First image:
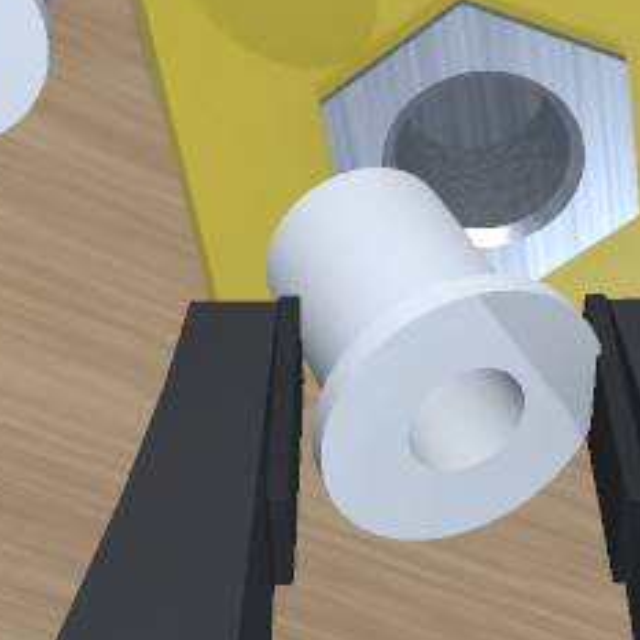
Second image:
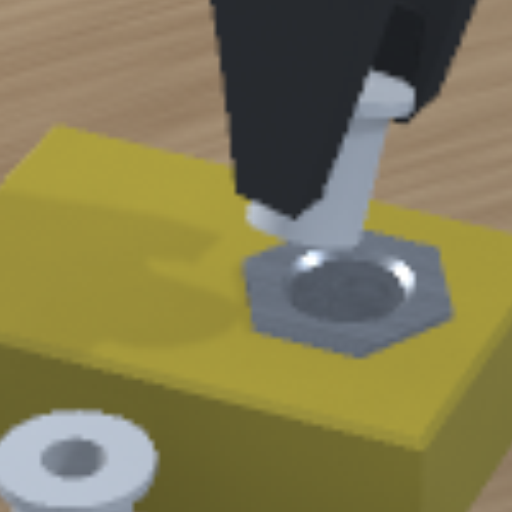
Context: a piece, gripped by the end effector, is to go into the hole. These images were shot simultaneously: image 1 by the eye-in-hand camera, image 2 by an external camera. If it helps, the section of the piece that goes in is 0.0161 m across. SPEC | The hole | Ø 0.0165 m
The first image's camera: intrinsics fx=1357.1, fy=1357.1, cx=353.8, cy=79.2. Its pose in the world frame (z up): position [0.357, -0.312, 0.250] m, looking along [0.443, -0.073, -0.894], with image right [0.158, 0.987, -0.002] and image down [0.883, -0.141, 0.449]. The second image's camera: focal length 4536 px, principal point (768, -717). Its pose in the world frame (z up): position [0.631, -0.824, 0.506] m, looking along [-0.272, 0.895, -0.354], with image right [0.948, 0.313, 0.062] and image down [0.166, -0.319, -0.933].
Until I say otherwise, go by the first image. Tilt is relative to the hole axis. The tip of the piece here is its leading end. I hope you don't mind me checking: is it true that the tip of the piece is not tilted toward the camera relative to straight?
No
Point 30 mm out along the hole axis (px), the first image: (517, 366)
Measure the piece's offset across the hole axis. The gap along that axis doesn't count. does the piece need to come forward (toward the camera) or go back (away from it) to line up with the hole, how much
back, 1 mm
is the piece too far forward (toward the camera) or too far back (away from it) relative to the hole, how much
too far forward, 1 mm
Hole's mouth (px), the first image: (483, 161)
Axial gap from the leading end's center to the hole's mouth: 15 mm
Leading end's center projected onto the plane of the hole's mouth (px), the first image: (358, 158)
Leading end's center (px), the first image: (358, 251)
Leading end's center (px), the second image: (303, 228)
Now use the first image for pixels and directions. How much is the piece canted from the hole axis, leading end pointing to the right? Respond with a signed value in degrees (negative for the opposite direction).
-20
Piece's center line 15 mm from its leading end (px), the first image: (429, 362)
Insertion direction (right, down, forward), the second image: [-0.06, 0.93, 0.35]
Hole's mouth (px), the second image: (347, 284)
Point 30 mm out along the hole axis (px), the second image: (353, 101)
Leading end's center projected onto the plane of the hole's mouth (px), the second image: (300, 323)
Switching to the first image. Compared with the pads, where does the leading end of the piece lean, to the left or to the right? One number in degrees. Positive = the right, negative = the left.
-21
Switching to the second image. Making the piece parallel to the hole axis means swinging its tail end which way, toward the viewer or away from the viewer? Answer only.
Toward
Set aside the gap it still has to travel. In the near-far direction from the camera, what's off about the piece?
It's too near the camera.
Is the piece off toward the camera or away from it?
toward
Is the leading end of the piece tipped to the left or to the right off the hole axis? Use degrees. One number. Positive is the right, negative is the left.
-12
